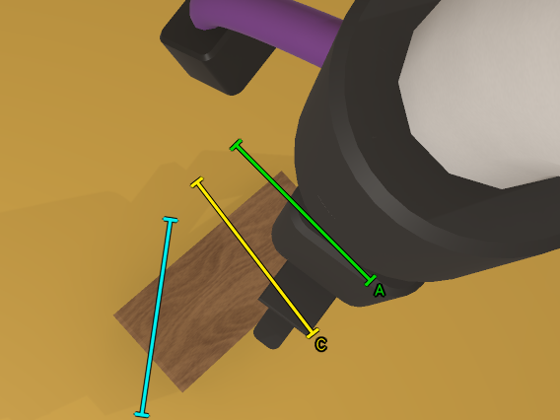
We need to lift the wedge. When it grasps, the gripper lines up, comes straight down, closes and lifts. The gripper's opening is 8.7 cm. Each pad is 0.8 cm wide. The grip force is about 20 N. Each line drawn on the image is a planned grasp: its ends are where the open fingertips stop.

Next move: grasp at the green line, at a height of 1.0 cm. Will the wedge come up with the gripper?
No.
